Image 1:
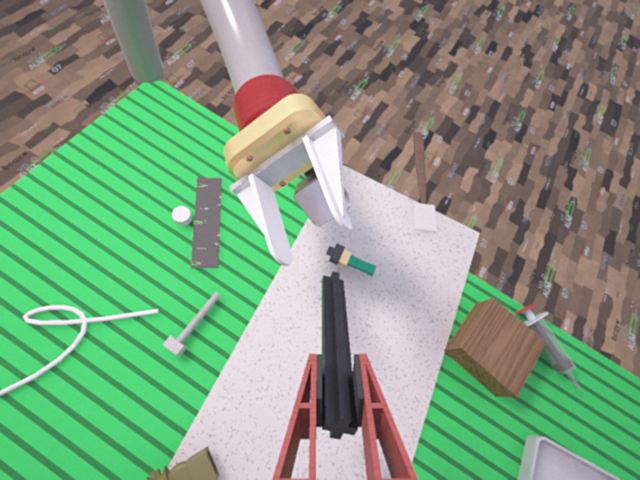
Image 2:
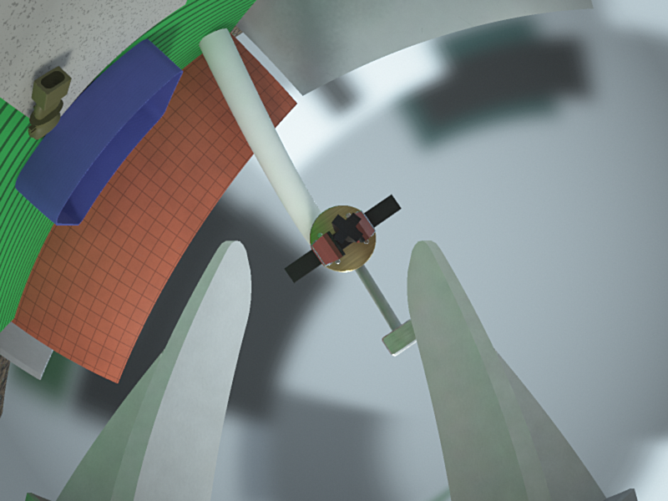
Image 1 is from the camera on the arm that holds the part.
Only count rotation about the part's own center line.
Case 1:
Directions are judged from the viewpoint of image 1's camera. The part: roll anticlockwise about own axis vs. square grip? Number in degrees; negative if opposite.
-17
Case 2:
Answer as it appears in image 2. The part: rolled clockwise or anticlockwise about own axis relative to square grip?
anticlockwise
